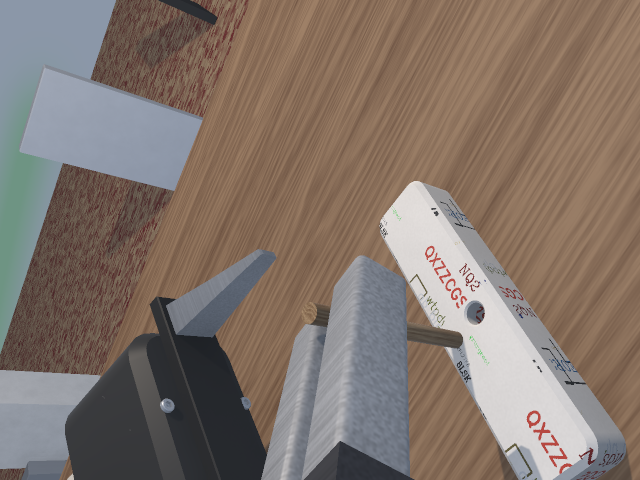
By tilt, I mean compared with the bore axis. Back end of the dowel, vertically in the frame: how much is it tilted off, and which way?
2°, up
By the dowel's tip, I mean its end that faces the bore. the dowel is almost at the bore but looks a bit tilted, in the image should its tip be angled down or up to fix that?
its tip should be angled up.
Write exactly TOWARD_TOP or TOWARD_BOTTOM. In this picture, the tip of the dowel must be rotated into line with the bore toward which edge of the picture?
TOWARD_TOP
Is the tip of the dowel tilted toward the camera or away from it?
away
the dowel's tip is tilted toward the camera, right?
no
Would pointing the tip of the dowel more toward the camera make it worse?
No
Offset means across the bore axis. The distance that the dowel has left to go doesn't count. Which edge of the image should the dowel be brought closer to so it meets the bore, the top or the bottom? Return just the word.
top
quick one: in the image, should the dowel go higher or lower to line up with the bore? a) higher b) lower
a
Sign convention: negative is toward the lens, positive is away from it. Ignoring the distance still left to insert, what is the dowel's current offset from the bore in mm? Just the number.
5.2
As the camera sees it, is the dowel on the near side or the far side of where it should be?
the far side
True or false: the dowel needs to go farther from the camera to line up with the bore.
False
